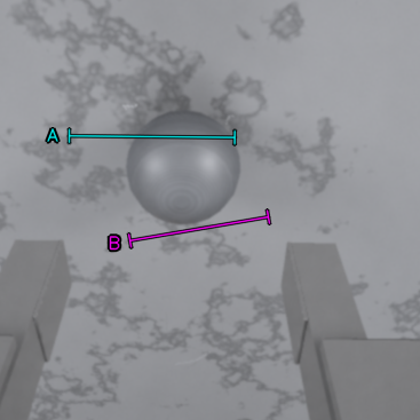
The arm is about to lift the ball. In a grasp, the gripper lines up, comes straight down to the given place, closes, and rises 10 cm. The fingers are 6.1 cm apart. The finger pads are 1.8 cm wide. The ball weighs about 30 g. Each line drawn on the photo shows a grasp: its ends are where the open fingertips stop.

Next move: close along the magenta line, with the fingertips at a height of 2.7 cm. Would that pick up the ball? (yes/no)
no
